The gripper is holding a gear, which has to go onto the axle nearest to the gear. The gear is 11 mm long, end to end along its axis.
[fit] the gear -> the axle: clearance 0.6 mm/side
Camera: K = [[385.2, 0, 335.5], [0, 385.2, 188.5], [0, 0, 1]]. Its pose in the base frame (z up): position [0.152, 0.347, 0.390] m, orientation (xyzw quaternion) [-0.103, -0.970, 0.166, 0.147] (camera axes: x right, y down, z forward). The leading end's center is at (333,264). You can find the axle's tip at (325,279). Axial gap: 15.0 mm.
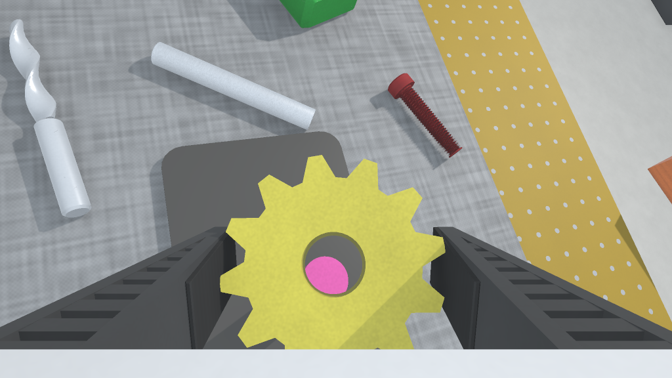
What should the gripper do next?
Tilt the gear's rear end 14 degrees right and 10 degrees toward the top of the picture, pivoting on its leading end. Move the gear 1.5 mm right and 1.7 mm toward the bottom of the picture. Then push it straight on.

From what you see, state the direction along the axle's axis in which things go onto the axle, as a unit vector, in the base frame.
[0.00, 0.00, -1.00]

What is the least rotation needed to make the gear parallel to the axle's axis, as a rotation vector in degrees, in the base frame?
[6, -16, 0]

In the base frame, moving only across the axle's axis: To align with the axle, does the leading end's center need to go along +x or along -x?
-x

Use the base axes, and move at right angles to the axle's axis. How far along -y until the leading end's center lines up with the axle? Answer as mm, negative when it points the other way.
-2.0

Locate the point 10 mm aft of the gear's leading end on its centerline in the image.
(333,264)

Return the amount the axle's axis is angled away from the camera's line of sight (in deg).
15 degrees

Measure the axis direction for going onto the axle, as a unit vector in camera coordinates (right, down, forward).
[-0.25, 0.35, 0.90]

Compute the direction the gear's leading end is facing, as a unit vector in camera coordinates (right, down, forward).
[0.00, 0.20, 0.98]

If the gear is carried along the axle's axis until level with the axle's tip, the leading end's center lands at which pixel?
(320,273)

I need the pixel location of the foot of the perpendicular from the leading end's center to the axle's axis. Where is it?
(339,271)

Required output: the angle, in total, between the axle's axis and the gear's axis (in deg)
18 degrees
